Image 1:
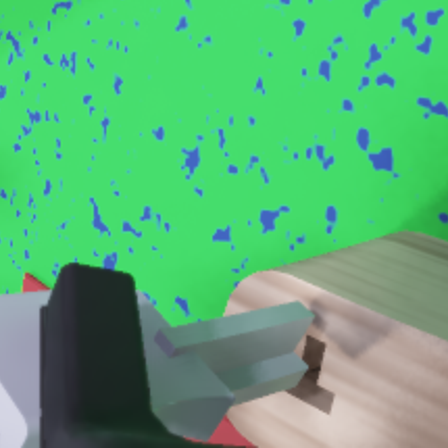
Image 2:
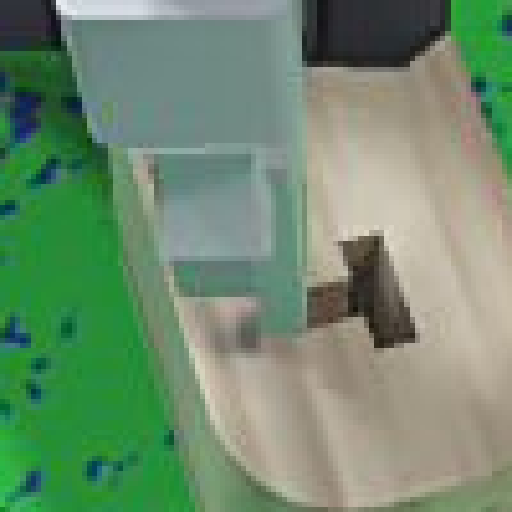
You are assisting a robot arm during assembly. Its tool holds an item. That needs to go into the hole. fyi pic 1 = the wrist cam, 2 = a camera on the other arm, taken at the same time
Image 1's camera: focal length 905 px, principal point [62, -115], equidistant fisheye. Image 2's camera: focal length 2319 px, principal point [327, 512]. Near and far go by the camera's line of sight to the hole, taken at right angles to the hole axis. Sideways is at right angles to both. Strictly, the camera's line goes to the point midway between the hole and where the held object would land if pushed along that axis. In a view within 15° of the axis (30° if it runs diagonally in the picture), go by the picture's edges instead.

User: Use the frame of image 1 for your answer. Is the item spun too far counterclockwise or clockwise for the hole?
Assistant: Clockwise
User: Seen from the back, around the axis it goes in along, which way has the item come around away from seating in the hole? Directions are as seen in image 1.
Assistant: Clockwise
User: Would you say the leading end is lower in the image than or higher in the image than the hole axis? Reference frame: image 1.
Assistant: Higher
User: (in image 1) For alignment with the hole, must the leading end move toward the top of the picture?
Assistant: No
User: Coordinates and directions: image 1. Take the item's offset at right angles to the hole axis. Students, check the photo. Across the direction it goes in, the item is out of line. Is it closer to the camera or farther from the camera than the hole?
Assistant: Closer
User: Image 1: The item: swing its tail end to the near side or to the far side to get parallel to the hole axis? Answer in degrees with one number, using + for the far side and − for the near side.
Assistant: 3
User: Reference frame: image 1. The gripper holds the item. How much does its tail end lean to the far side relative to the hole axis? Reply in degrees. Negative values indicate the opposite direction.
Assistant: -3
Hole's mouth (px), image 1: [309, 370]
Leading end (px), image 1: [291, 335]
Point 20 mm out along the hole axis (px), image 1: [193, 414]
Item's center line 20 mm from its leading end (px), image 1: [168, 365]
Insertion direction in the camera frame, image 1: [0.81, 0.11, 0.57]
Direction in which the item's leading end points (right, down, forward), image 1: [0.80, 0.18, 0.57]
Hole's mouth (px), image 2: [338, 300]
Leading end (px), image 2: [243, 278]
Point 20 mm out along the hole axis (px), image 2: [349, 153]
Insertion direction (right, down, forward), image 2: [-0.03, 0.38, 0.92]
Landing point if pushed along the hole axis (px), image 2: [244, 319]
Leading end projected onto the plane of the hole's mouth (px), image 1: [323, 324]
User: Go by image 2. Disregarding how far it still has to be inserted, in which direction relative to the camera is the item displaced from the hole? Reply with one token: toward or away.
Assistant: toward
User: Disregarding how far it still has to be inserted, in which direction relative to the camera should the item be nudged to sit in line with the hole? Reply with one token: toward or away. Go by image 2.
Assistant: away
